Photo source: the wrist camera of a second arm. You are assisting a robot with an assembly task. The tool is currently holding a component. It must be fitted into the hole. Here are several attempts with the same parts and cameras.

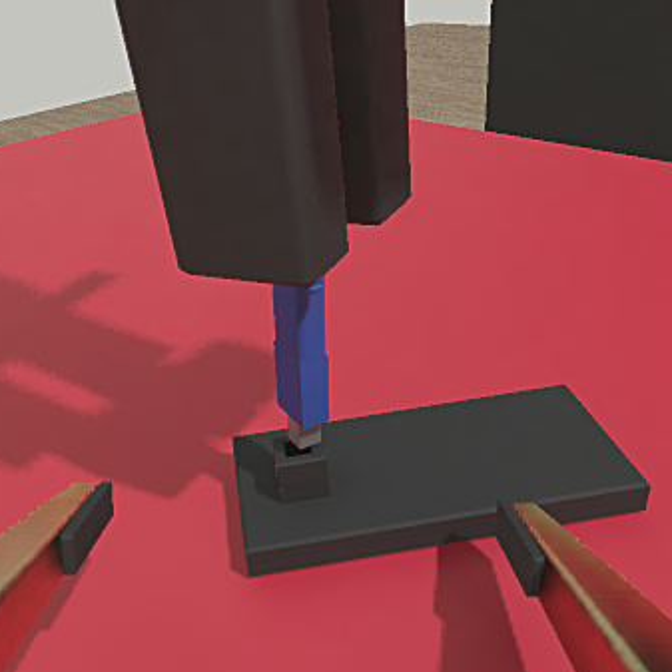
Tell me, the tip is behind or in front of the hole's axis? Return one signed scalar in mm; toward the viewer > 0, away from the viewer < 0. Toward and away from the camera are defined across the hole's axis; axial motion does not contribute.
-0.1
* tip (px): (304, 440)
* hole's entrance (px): (297, 447)
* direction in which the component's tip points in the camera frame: [0.04, 0.80, 0.60]
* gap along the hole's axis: 1.3 mm

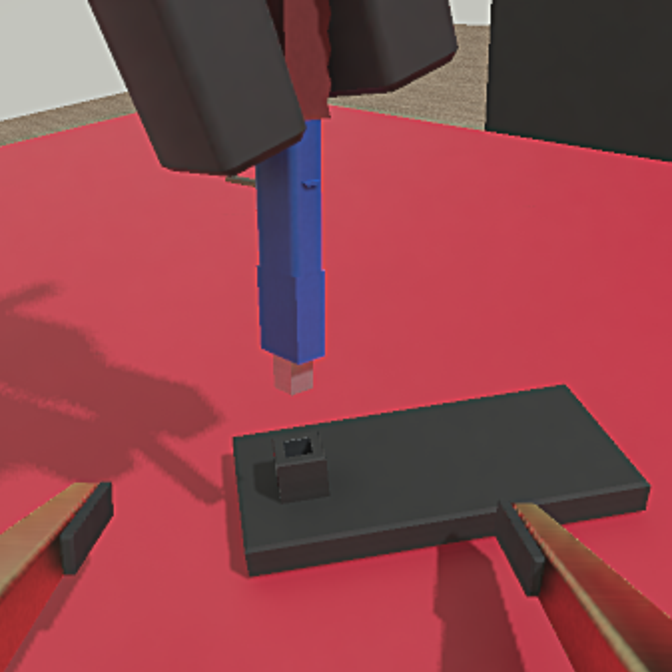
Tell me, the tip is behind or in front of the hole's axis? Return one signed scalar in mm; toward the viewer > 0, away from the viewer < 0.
+9.7
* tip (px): (293, 388)
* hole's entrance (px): (297, 447)
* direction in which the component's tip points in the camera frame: [0.02, 0.87, 0.50]
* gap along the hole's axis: 18.6 mm

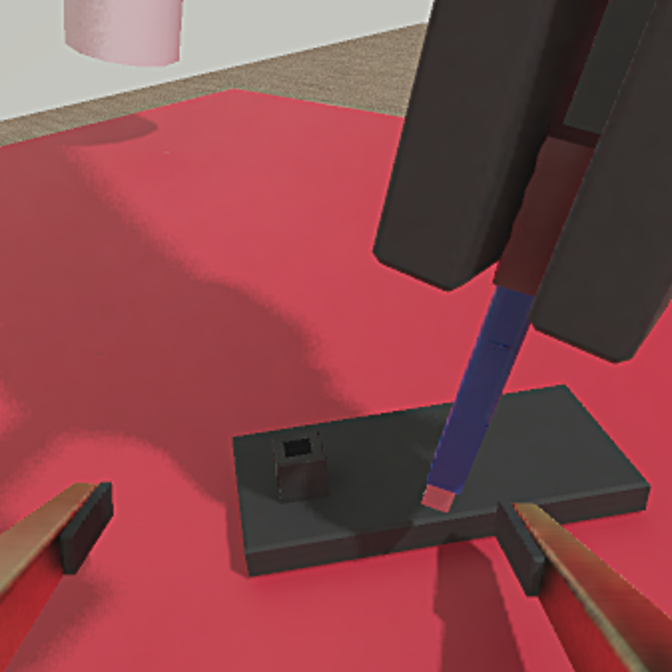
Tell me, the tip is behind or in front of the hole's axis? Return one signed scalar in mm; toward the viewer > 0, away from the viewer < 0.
+18.3
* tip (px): (436, 500)
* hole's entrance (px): (297, 447)
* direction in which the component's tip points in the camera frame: [-0.17, 0.77, 0.62]
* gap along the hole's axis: 0.8 mm

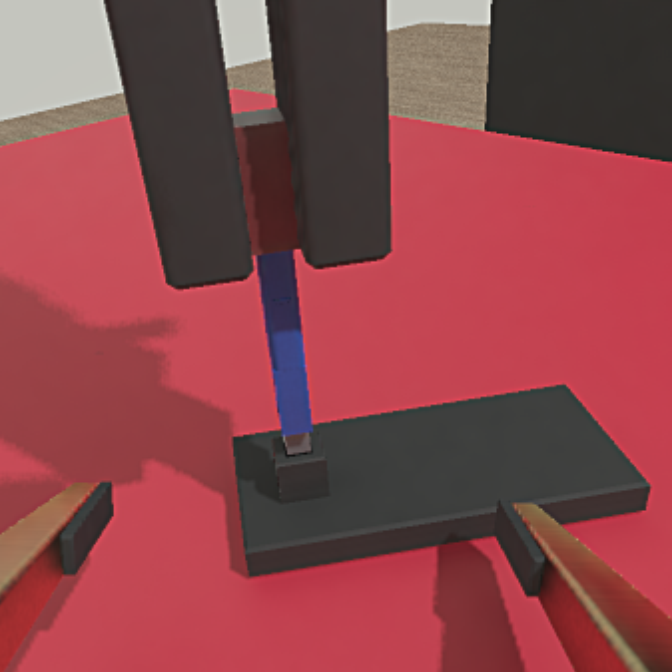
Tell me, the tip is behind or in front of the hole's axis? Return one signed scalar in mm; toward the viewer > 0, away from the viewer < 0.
0.0
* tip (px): (297, 446)
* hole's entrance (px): (297, 447)
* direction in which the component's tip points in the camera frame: [0.10, 0.79, 0.61]
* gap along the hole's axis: 0.2 mm

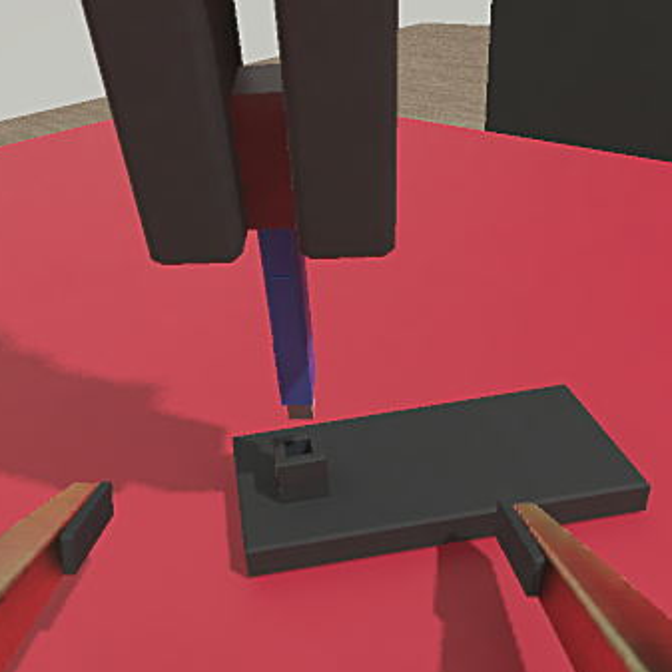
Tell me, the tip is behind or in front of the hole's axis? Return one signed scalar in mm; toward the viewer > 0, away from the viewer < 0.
-0.4
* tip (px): (301, 411)
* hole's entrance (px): (297, 447)
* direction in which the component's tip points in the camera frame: [0.09, 0.67, 0.74]
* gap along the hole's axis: 7.4 mm

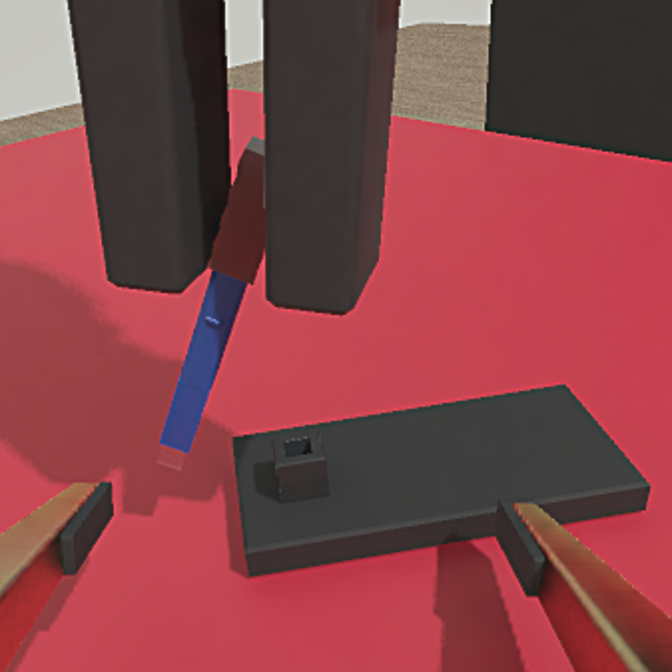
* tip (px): (170, 460)
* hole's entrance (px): (297, 447)
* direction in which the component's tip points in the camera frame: [-0.35, 0.76, 0.55]
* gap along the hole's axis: 1.7 mm

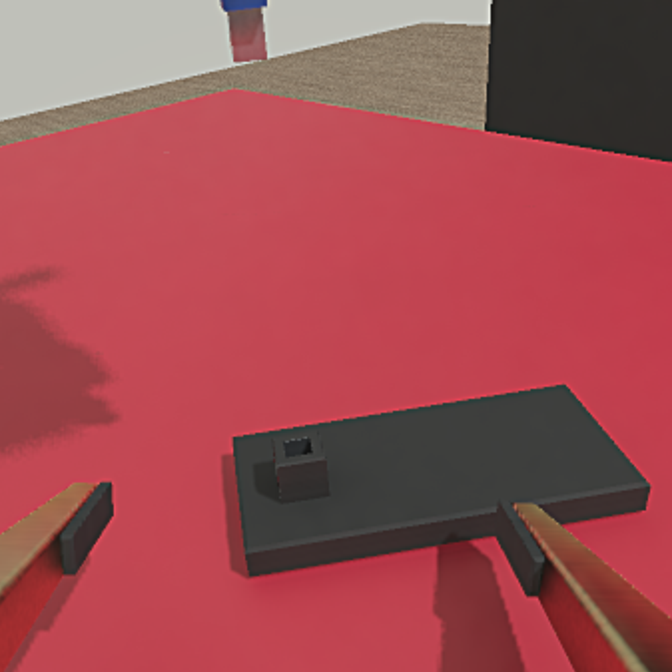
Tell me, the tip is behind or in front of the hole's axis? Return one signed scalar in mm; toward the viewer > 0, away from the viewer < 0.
-0.3
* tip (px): (249, 58)
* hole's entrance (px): (297, 447)
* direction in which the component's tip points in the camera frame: [0.09, 0.79, 0.60]
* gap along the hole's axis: 63.7 mm

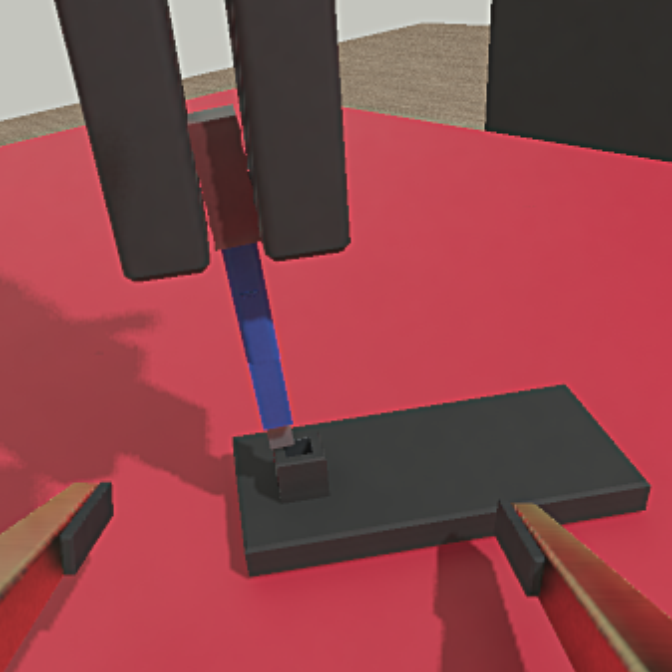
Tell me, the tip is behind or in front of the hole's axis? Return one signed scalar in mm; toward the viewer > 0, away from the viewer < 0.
-1.6
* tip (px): (281, 441)
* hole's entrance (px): (297, 447)
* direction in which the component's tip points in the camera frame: [0.16, 0.80, 0.58]
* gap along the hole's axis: 0.8 mm
